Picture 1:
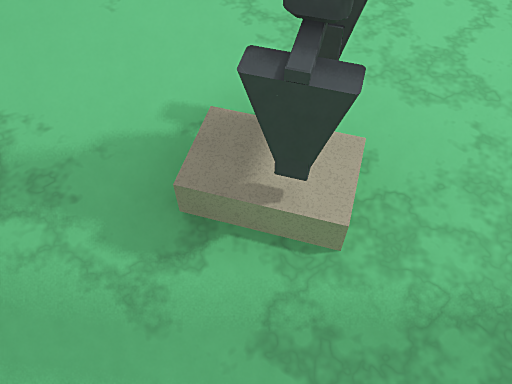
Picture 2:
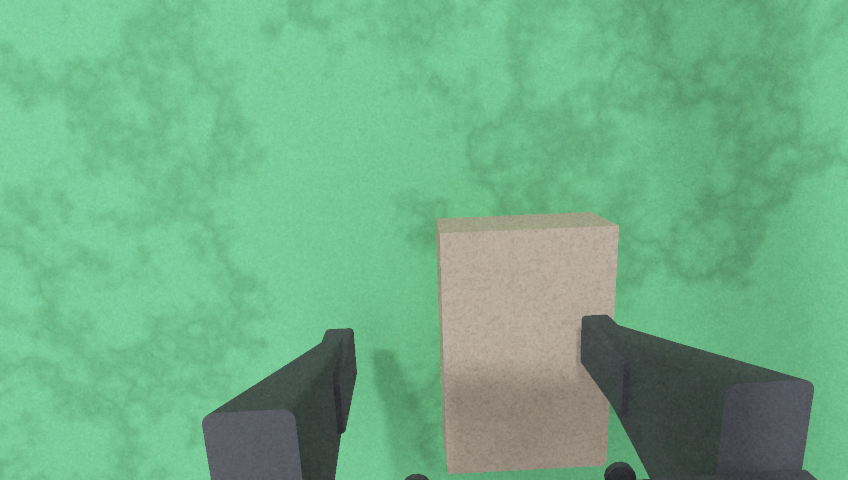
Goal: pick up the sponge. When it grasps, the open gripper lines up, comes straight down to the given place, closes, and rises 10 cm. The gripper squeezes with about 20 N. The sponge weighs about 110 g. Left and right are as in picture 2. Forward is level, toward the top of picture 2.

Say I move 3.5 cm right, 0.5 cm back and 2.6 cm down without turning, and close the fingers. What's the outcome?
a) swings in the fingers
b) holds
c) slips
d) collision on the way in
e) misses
d

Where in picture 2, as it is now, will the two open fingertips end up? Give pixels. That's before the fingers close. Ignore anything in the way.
(460, 329) and (650, 319)

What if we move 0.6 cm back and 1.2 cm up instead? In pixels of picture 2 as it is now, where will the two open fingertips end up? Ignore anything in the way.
(352, 390) and (592, 377)

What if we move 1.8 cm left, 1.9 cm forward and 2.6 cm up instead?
(271, 330) and (550, 315)

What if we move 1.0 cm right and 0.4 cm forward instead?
(386, 340) and (611, 328)
